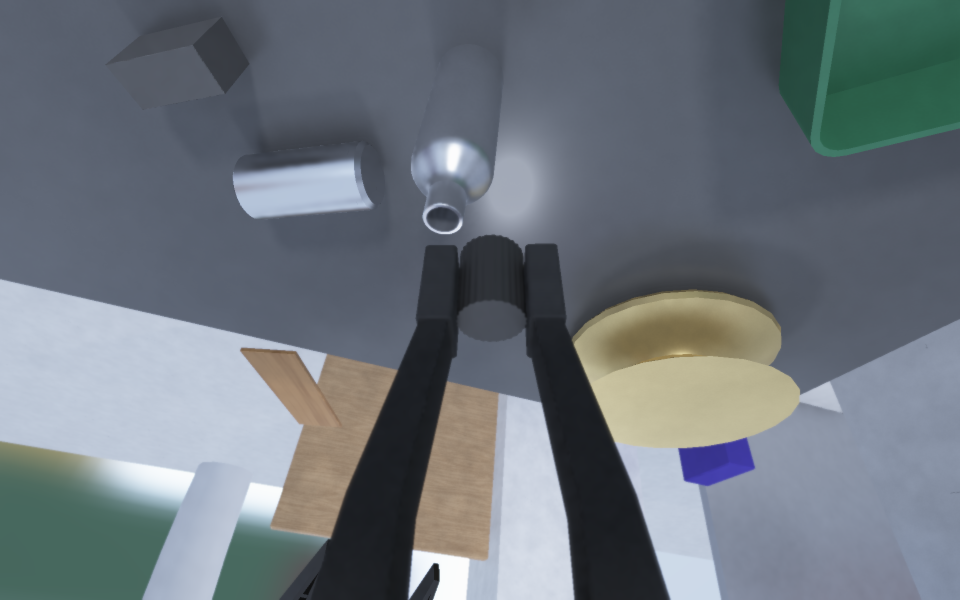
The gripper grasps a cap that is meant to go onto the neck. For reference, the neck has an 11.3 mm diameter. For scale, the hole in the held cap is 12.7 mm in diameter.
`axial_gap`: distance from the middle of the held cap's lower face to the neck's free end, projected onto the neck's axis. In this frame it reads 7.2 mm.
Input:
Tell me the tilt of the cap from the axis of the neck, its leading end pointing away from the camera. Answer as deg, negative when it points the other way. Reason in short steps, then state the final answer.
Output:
If it were straight, the cap would be seen about 47° from end-on
It's seen about 46° from end-on
Its back end leans 47 - 46 = 1° closer to the camera, so its leading end points farther from the camera
Final answer: 1
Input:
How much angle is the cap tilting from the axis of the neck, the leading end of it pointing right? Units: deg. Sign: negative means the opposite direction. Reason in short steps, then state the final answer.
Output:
Leading end at [491, 257]
20 mm back along its center line: [491, 315]
If it were straight, that would be at [486, 316]
The difference has a component of 4.9 px right
At about 4.01 px/mm, that's 4.9 / 4.01 = 1.2 mm
Its back end leans asin(1.2 / 20) = 3° that way, so its leading end points left
Final answer: -3
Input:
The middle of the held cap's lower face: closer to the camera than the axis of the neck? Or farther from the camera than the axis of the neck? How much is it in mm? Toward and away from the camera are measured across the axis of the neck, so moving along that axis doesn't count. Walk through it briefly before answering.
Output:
Leading end at [491, 257], neck at [442, 220]
Gap along the axis ≈ 7.2 mm
Pushed straight on, it lands at [493, 239]
Its miss has a component of 11.5 px farther from the camera
Scale that way ≈ 2.59 px/mm
Offset = 11.5 / 2.59 = 4.4 mm
Final answer: farther, 4.4 mm
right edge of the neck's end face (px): [462, 223]
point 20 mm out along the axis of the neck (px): [432, 274]
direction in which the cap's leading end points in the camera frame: [0.02, -0.78, 0.63]
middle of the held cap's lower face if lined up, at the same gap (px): [439, 238]
